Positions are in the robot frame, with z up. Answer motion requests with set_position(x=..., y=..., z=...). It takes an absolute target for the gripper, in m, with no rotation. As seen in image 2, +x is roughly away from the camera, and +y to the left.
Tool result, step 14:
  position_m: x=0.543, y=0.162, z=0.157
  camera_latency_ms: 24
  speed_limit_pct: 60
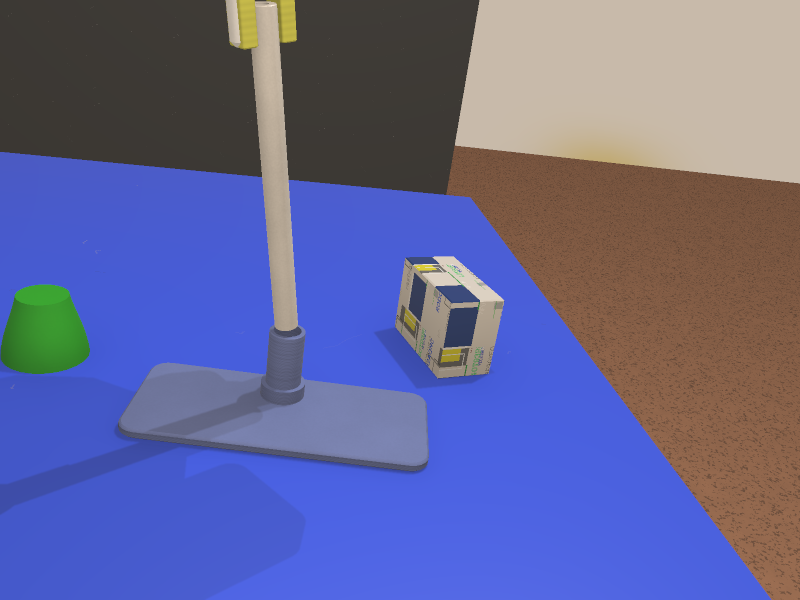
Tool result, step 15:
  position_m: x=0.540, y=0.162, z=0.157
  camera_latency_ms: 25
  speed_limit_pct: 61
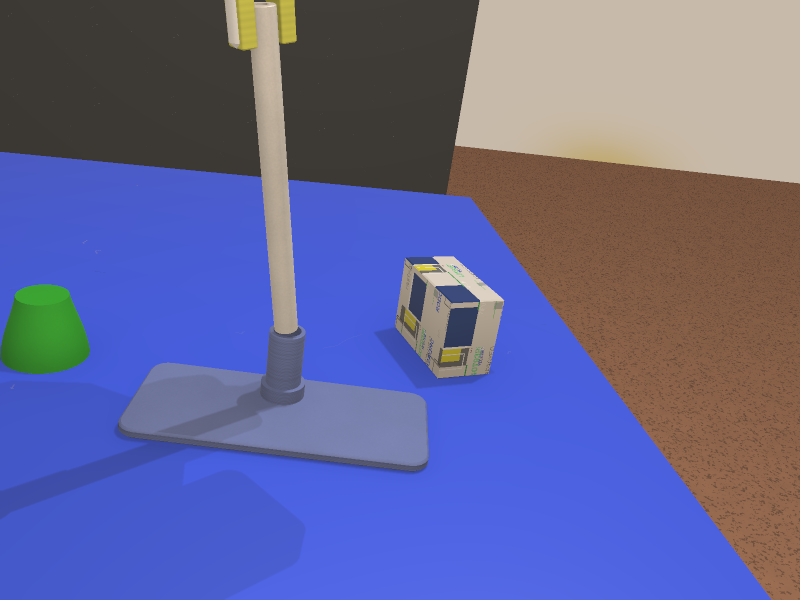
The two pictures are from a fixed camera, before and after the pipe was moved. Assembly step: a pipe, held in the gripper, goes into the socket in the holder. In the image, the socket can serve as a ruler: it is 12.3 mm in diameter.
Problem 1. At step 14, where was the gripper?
x=0.543, y=0.162, z=0.157

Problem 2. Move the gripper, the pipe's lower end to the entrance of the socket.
set_position(x=0.545, y=0.161, z=0.153)
